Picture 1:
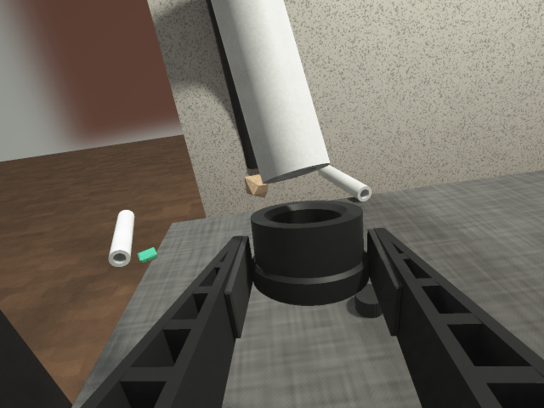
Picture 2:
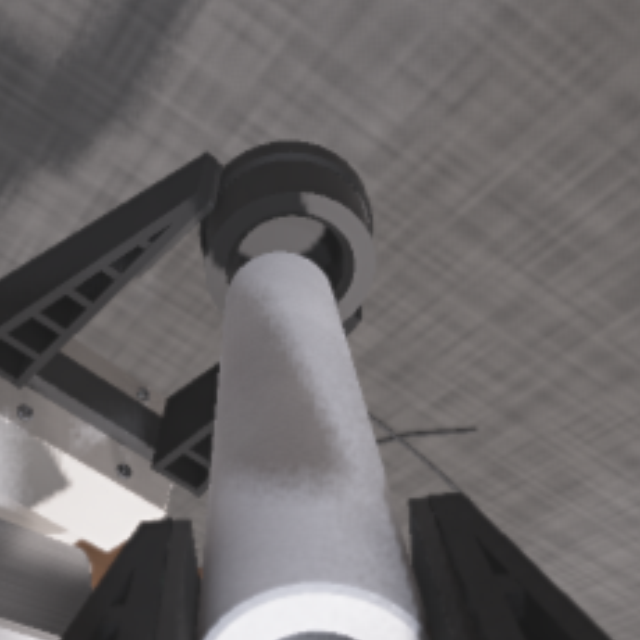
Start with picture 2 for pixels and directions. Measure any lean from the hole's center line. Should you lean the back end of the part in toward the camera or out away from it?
away

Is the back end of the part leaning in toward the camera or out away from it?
toward

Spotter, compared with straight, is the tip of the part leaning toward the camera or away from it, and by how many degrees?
Away from the camera, 16°

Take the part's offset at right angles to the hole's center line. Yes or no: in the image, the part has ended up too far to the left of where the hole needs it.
Yes
